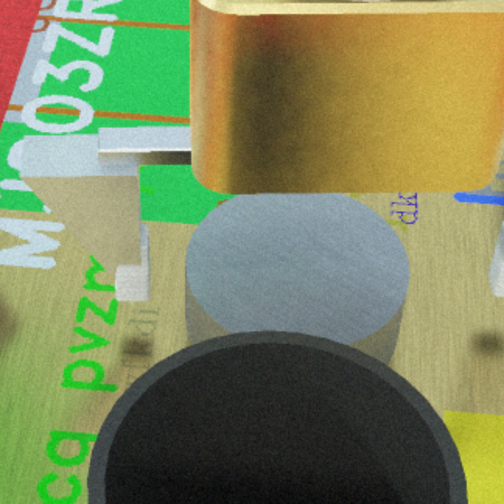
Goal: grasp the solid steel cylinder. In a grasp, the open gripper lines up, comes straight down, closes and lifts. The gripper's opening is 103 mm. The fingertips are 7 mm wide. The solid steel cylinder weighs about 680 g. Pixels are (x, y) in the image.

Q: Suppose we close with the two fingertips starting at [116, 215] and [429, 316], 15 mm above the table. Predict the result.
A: It's held firmly, and lifts cleanly.
